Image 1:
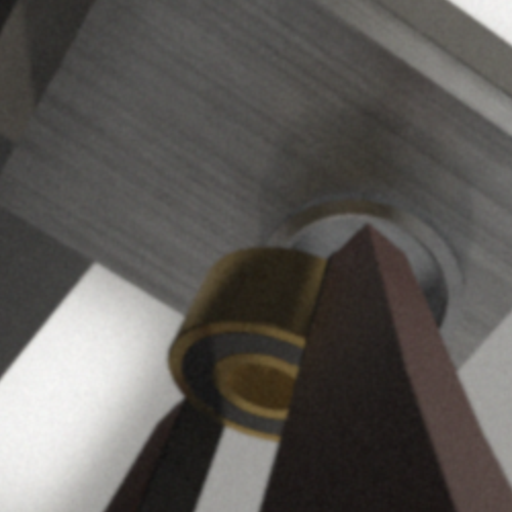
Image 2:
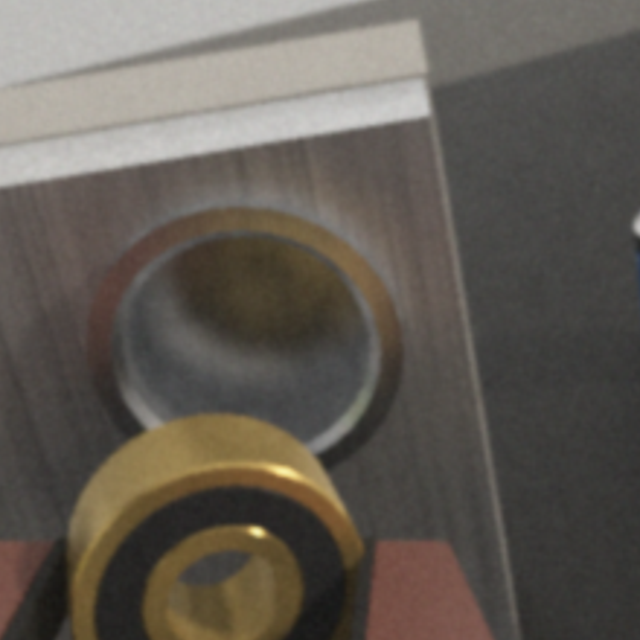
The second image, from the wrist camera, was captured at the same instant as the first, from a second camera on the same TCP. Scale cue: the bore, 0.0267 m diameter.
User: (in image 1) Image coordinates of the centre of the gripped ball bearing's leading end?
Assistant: (293, 312)
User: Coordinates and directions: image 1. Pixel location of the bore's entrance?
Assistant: (359, 293)
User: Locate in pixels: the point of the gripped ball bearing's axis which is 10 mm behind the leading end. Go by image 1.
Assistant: (270, 374)
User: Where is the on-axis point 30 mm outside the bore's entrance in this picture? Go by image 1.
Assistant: (320, 426)
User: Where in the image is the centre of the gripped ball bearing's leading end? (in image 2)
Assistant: (207, 540)
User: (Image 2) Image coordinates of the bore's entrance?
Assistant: (246, 354)
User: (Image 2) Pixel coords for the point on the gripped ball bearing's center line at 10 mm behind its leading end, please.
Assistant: (221, 591)
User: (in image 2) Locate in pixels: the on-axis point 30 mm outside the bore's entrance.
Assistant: (210, 517)
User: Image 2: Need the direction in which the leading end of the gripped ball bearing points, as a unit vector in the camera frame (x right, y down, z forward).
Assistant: [-0.32, -0.22, 0.92]
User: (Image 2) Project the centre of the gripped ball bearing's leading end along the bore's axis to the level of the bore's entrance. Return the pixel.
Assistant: (229, 438)
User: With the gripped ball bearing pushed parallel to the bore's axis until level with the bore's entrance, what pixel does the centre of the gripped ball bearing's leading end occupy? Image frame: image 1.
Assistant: (321, 243)
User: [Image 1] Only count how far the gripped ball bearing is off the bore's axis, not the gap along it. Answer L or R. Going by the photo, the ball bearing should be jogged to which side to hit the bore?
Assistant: R
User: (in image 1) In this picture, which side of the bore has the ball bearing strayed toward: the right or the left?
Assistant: It has strayed toward the left.
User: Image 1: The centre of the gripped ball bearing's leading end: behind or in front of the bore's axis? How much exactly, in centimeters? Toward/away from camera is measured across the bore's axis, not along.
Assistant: In front, 0.67 cm
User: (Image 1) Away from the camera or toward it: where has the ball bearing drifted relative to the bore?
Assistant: Toward it
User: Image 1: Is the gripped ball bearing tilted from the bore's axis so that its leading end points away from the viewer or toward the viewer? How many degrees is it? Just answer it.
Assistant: Toward, 17.2°
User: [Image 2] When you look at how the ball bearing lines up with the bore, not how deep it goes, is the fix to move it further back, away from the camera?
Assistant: No
